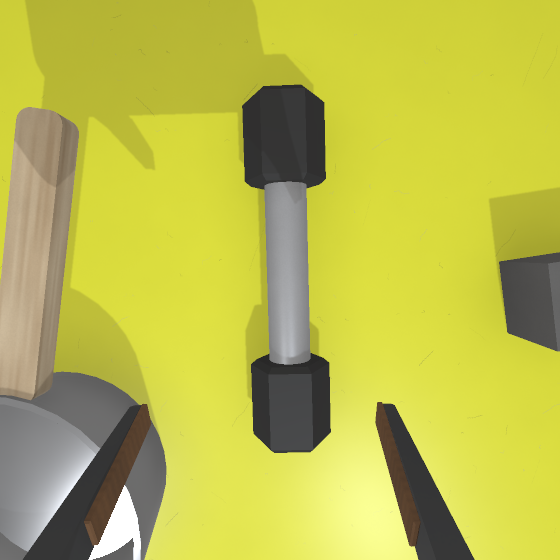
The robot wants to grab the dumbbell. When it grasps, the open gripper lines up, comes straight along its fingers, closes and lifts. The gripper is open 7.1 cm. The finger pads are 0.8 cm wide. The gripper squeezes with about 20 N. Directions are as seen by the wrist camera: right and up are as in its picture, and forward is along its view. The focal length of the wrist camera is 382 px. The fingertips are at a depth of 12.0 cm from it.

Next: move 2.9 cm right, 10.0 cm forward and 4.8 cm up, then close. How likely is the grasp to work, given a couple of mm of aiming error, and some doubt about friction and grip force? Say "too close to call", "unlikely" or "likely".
too close to call
